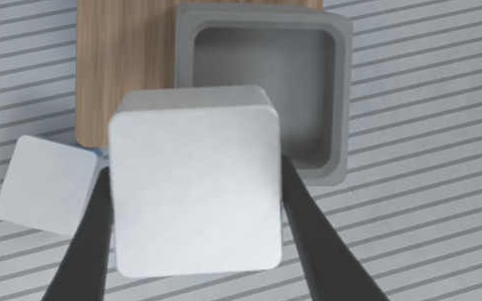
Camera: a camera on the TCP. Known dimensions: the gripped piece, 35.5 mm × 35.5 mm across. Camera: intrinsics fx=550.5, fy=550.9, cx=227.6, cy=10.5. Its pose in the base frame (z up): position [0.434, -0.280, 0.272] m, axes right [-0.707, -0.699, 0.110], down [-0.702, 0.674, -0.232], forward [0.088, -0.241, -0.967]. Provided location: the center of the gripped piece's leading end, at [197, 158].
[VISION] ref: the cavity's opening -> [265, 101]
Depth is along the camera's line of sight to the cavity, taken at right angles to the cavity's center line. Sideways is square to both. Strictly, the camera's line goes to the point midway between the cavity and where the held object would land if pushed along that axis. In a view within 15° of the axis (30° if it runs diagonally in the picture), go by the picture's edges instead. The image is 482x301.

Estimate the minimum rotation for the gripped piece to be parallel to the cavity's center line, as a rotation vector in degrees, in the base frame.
[2, -2, 1]
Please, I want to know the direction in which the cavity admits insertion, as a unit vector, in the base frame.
[0.21, -0.21, -0.96]
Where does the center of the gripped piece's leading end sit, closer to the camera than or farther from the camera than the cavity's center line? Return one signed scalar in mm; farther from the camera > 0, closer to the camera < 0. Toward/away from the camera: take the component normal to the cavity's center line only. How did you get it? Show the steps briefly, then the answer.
Leading end at [197, 158], cavity at [265, 101]
Gap along the axis ≈ 5.1 mm
Pushed straight in, it lands at [196, 151]
Its miss has a component of 19.6 px farther from the camera
Scale that way ≈ 3.79 px/mm
Offset = 19.6 / 3.79 = 5.2 mm
=> 5.2
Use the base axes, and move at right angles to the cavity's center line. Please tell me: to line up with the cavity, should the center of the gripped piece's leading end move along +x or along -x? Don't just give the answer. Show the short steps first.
Move right ≈ 21.2 mm, along [-0.39, -0.91, 0.12]
Move farther from the camera ≈ -5.2 mm, along [-0.90, 0.34, -0.27]
x: 21.2 × -0.39 + -5.2 × -0.9 = -3.6 mm
=> -x
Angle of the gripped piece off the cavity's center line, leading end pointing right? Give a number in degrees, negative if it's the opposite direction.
3
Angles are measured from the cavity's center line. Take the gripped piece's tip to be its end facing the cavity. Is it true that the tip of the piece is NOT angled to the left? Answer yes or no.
yes
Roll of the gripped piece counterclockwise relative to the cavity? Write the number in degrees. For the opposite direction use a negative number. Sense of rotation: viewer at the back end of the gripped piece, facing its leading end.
4
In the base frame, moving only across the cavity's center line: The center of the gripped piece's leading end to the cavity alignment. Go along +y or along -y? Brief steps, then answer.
Move right ≈ 21.2 mm, along [-0.39, -0.91, 0.12]
Move farther from the camera ≈ -5.2 mm, along [-0.90, 0.34, -0.27]
y: 21.2 × -0.91 + -5.2 × 0.34 = -21.1 mm
=> -y
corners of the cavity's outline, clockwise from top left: [194, 27], [338, 30], [332, 171], [190, 172]
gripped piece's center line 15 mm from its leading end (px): [197, 180]
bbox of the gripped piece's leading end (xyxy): [124, 86, 268, 229]
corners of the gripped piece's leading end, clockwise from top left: [124, 92], [264, 86], [268, 221], [130, 229]
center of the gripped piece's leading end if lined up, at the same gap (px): [268, 106]
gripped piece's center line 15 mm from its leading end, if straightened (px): [200, 180]
